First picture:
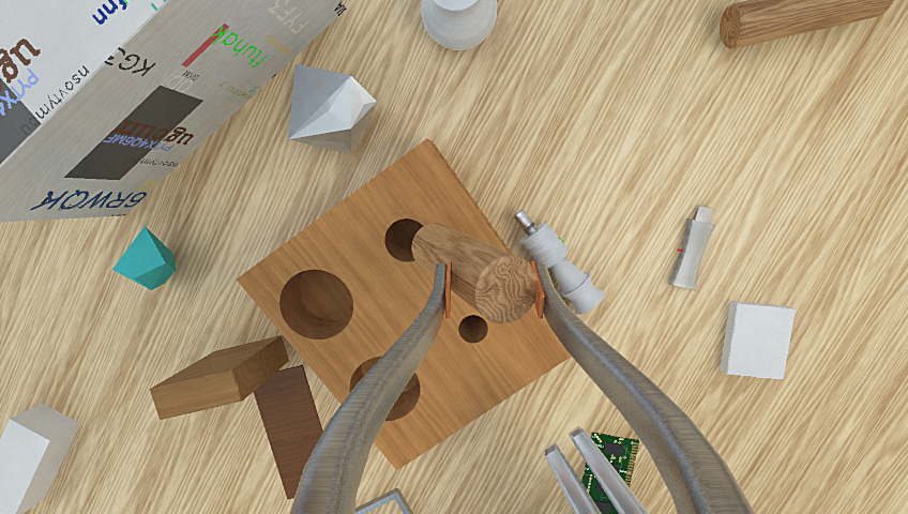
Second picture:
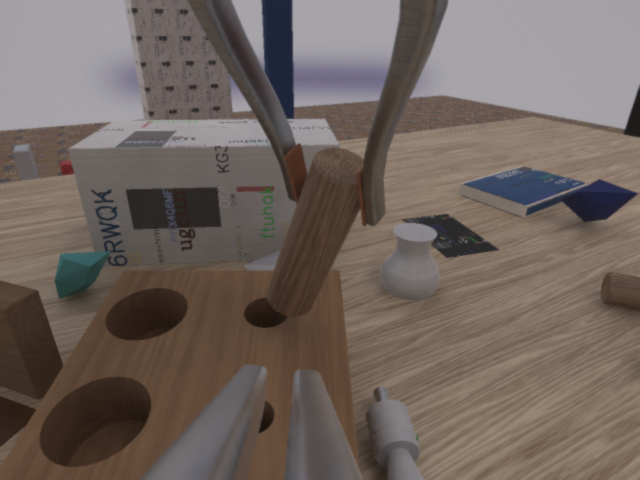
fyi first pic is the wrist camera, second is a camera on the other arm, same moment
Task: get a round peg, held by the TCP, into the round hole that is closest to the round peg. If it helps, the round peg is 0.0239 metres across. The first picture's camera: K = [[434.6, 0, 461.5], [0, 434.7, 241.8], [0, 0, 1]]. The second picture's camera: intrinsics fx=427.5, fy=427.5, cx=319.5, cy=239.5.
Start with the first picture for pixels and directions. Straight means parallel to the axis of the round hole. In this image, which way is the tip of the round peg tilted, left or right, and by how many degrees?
Left, 21 degrees
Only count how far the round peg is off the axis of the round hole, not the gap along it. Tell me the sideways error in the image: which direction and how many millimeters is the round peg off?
Right, 15.6 mm
